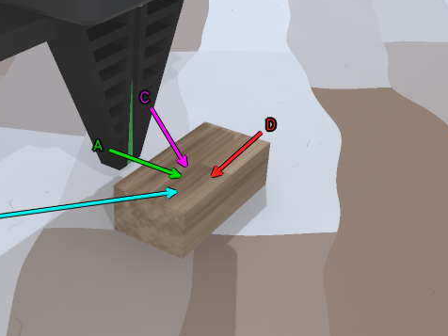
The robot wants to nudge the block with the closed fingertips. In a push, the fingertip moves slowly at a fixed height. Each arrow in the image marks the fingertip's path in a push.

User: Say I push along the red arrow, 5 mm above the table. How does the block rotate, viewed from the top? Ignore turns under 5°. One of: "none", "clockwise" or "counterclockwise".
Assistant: none
